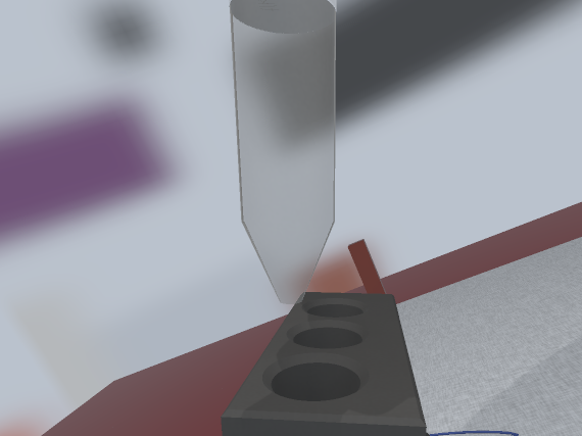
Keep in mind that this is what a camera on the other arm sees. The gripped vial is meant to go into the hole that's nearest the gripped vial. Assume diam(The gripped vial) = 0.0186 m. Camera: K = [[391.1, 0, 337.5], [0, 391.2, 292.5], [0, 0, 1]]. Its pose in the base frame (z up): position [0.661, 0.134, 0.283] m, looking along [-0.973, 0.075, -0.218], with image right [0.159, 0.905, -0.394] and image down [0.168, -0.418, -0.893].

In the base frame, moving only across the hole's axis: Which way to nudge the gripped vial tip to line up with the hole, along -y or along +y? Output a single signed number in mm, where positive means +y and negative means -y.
5.2

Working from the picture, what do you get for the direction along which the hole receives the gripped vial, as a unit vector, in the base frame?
[-0.08, -0.39, -0.92]

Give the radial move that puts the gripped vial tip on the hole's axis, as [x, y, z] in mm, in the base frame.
[-3.1, 5.2, -2.0]

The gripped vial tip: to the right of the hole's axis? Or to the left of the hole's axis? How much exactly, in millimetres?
5.4 mm left

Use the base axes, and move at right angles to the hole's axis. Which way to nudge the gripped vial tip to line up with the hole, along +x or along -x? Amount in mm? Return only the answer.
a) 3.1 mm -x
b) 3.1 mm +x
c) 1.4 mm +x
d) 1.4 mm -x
a

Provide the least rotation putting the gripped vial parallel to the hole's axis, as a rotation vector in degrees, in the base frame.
[0, 0, 0]

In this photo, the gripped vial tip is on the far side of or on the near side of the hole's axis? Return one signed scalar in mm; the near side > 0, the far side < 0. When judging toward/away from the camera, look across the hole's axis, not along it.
3.5

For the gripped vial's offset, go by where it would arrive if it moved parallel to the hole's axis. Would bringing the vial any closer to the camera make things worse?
Yes

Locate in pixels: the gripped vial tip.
(290, 301)

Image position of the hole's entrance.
(316, 373)

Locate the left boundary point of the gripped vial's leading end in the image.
(279, 301)

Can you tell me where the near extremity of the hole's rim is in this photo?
(317, 396)

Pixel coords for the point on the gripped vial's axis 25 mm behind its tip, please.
(287, 178)

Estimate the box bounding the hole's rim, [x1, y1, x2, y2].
[271, 355, 360, 396]

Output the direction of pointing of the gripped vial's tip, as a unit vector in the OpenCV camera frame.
[-0.01, 0.97, 0.25]

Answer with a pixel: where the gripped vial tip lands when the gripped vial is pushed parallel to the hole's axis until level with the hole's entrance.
(292, 381)
